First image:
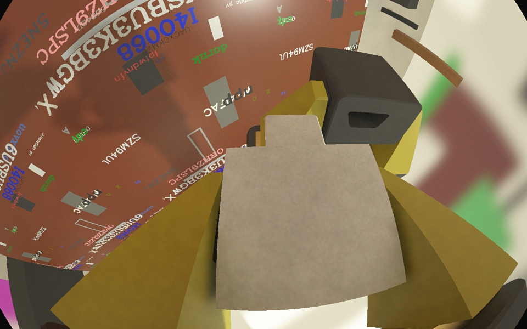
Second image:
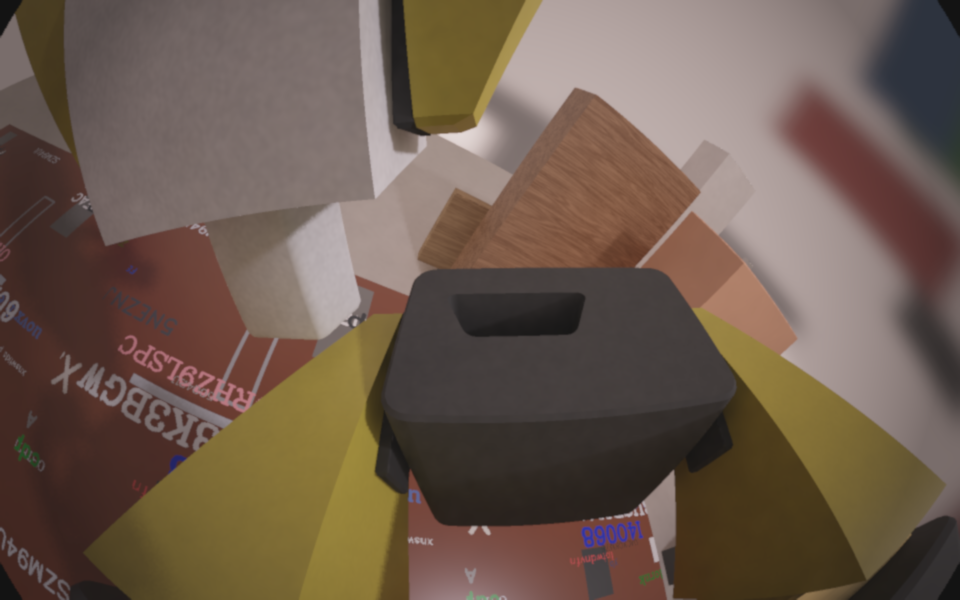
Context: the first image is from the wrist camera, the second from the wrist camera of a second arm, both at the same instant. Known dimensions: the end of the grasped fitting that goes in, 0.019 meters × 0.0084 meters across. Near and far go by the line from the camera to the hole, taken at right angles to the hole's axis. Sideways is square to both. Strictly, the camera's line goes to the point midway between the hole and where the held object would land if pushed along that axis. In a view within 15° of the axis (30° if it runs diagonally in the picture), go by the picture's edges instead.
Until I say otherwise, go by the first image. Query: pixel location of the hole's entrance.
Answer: (366, 120)
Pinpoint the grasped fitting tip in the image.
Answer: (290, 122)
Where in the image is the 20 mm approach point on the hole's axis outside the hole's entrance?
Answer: (384, 163)
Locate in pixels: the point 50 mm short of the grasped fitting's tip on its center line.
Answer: (308, 271)
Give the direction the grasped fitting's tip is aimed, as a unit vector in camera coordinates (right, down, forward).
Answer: [-0.02, -0.84, 0.54]
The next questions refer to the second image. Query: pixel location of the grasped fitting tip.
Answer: (295, 320)
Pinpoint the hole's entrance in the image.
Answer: (519, 312)
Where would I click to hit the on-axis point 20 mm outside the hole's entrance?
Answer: (525, 160)
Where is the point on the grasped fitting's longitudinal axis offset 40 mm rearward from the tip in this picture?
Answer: (230, 25)
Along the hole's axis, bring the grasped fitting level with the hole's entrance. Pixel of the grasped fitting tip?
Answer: (296, 322)
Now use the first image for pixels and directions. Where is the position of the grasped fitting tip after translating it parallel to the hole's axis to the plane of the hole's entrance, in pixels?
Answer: (290, 121)
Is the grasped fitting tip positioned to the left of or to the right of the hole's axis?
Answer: left
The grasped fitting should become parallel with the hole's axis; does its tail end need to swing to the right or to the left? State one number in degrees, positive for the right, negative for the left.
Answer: -1
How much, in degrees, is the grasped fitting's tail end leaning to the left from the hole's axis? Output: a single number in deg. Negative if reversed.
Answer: -1
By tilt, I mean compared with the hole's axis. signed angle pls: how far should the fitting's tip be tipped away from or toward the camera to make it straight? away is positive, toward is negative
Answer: -2°
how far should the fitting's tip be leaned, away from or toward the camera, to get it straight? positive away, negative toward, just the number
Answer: -2°
